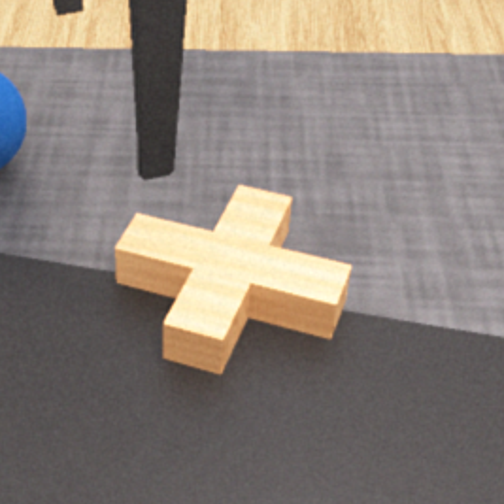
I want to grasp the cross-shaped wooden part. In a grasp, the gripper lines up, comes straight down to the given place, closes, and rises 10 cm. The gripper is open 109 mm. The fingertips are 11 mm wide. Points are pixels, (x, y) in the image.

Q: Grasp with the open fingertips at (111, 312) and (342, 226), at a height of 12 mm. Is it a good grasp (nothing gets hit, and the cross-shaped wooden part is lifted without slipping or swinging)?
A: Yes.
